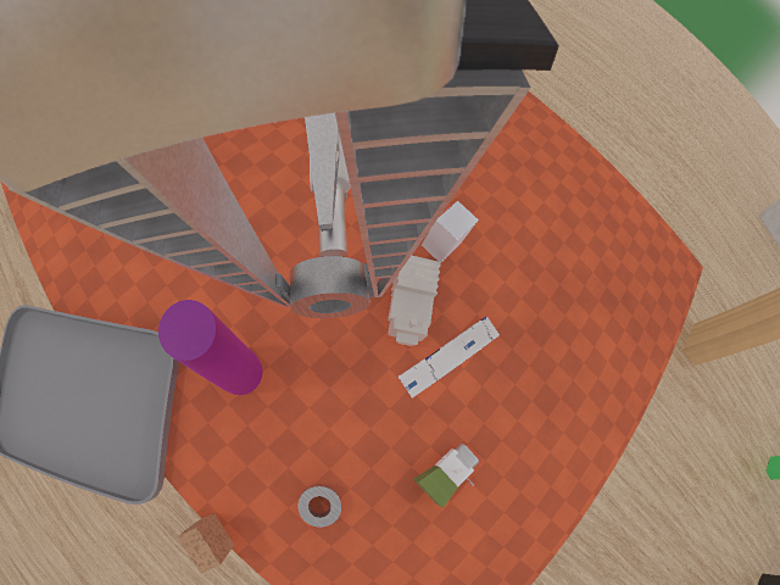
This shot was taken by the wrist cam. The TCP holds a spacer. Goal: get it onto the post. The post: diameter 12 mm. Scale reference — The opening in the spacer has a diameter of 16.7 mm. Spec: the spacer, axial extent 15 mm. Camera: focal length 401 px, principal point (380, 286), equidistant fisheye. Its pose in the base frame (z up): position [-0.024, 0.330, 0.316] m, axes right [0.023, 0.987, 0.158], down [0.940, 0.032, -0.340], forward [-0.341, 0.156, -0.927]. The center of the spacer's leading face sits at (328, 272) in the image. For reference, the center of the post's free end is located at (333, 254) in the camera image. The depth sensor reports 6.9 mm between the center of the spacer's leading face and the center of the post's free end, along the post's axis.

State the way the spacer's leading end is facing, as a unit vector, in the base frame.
[-1.00, -0.08, -0.03]
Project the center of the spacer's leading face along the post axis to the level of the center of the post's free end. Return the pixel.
(327, 256)
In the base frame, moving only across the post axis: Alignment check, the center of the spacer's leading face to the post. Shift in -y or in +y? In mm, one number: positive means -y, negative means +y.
-2
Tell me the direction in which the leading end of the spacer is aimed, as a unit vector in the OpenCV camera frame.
[-0.10, -0.93, 0.35]
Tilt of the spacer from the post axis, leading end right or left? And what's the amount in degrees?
left, 1 deg
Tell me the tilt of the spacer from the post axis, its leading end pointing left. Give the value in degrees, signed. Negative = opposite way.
1
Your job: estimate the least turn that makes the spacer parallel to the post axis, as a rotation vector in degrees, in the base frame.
[0, 3, -1]
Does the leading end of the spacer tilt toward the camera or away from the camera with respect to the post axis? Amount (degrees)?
away, 3 deg
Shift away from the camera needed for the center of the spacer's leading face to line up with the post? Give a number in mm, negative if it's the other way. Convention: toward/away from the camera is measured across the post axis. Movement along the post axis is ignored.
-2
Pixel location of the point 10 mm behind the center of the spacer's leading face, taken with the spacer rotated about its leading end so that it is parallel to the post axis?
(329, 295)
